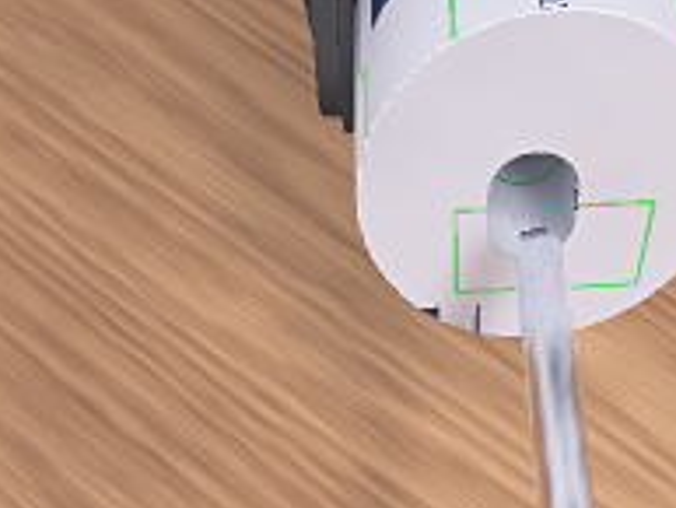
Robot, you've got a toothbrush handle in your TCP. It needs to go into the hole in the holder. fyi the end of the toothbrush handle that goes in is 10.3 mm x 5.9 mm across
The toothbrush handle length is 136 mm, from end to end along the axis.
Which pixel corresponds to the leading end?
(537, 247)
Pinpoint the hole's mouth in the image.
(532, 208)
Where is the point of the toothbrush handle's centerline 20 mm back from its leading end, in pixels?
(551, 374)
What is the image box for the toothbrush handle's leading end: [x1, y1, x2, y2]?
[523, 227, 552, 266]
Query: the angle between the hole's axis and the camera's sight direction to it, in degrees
42
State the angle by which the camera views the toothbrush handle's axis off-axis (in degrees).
44
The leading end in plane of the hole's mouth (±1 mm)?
no
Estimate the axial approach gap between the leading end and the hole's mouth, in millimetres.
8.9
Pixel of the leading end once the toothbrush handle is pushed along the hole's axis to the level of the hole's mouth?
(533, 195)
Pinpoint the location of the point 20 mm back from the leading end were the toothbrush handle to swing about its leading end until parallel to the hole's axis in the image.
(548, 374)
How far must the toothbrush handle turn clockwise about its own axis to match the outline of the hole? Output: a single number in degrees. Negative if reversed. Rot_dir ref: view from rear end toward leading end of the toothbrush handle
2
